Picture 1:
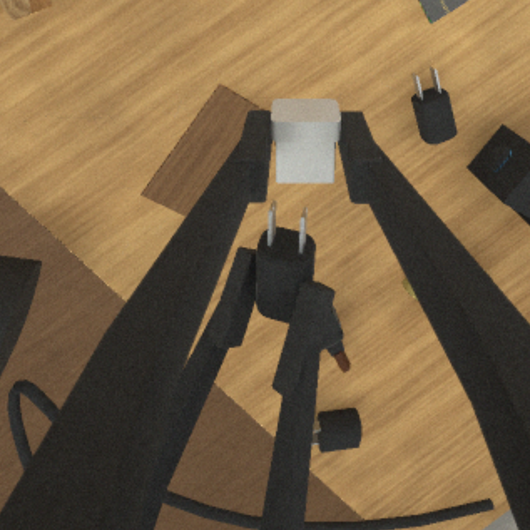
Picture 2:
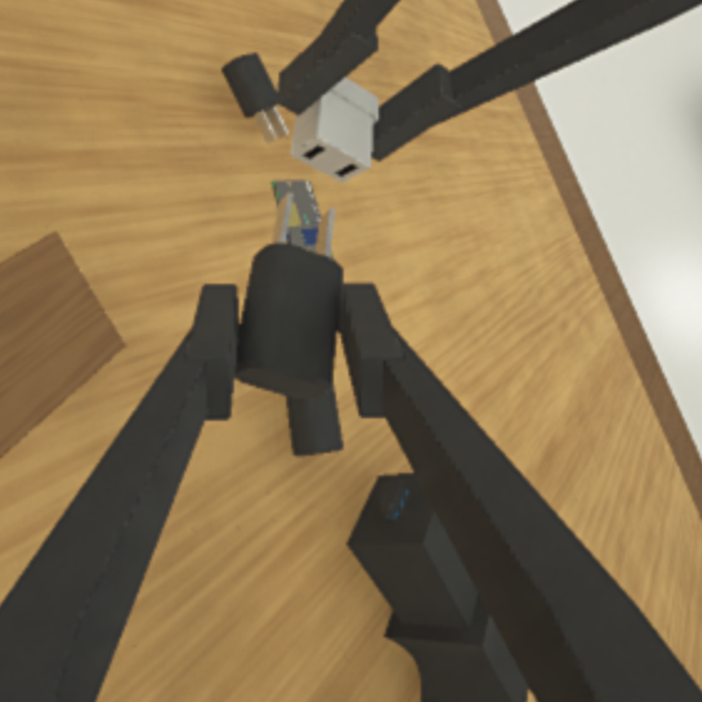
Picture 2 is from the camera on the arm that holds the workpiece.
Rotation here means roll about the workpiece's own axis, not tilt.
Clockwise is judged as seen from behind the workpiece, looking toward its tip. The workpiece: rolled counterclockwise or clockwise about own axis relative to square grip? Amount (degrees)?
Clockwise, 23°
